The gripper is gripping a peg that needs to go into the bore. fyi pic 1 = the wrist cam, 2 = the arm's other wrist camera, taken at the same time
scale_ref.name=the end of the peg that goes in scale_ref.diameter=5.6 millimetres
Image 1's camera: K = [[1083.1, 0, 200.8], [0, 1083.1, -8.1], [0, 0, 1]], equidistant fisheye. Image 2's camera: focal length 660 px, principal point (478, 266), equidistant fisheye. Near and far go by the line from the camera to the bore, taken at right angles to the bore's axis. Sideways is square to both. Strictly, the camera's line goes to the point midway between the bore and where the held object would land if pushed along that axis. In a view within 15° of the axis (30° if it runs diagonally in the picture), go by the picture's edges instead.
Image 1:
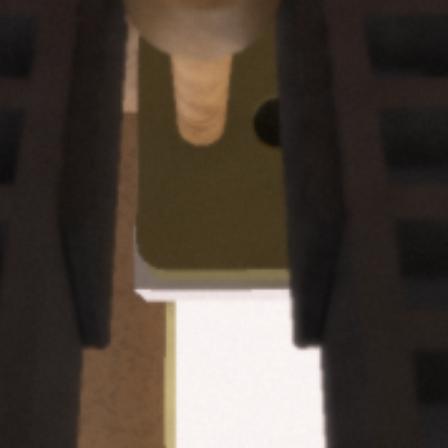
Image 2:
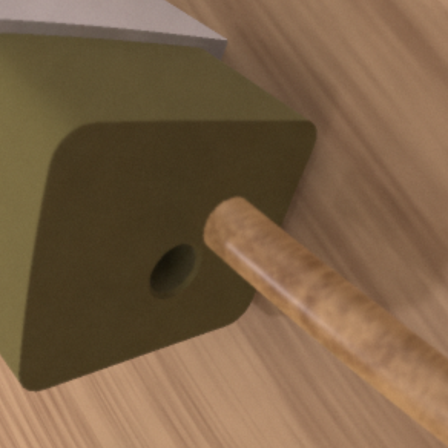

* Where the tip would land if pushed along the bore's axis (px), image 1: (201, 131)
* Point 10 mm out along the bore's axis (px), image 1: (284, 104)
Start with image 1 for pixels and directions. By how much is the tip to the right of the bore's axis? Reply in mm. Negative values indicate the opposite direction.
-9.6
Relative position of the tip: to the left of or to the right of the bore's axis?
Left
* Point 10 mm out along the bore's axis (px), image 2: (236, 328)
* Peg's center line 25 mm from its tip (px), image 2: (428, 387)
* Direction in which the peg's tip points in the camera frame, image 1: [0.00, 0.32, 0.95]
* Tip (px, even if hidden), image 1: (201, 123)
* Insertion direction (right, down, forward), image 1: [0.00, 0.32, 0.95]
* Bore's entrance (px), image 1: (278, 122)
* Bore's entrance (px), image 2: (175, 271)
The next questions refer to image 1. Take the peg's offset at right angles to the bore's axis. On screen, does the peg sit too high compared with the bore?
No
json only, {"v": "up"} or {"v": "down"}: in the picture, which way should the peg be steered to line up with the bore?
{"v": "up"}
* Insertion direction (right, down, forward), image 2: [-0.79, -0.56, 0.25]
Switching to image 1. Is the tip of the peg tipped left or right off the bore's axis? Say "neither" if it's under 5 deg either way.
neither
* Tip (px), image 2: (223, 220)
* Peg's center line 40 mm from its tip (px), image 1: (201, 25)
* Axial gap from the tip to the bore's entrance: 5.0 mm
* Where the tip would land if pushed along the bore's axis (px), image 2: (192, 193)
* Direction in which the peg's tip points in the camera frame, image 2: [-0.79, -0.56, 0.25]
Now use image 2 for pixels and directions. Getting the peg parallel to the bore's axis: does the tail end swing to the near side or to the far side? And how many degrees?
0 deg
